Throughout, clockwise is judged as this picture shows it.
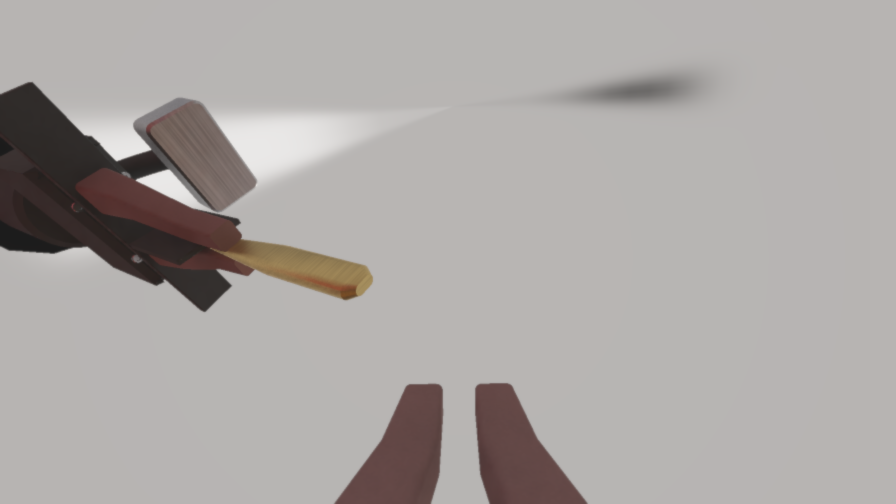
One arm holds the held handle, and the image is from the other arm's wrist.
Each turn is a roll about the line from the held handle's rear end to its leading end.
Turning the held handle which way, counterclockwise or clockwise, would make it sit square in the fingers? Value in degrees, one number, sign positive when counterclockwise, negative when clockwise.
6.6
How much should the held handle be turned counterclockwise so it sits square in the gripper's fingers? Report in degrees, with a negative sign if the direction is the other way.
6.6
